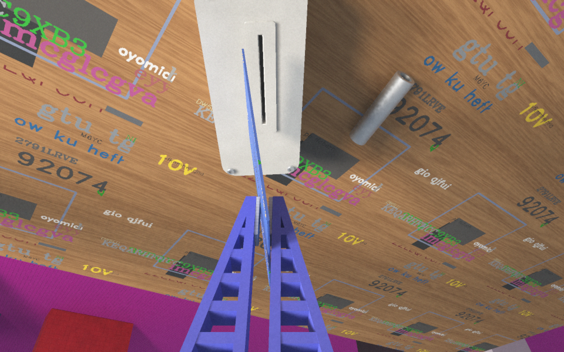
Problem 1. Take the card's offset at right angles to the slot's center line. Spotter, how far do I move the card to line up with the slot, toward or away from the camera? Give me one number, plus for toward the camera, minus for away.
-5.8 mm

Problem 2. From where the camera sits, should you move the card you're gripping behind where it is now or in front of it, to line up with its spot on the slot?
Behind

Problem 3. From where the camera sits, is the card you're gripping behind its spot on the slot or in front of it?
In front

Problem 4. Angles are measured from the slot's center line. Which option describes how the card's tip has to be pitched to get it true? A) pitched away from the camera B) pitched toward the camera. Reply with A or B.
A

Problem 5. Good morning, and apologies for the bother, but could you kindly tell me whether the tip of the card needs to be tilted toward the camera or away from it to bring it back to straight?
Away

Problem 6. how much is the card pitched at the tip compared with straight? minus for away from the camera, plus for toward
+6.0°

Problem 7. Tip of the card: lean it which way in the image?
Right

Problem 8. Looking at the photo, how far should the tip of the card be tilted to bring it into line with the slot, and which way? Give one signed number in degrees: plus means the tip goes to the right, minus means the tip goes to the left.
5.5°

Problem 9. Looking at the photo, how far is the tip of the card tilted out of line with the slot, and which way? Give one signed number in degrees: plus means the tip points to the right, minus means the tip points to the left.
-5.5°

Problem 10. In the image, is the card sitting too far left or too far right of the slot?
Left

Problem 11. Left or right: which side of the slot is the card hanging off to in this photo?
left
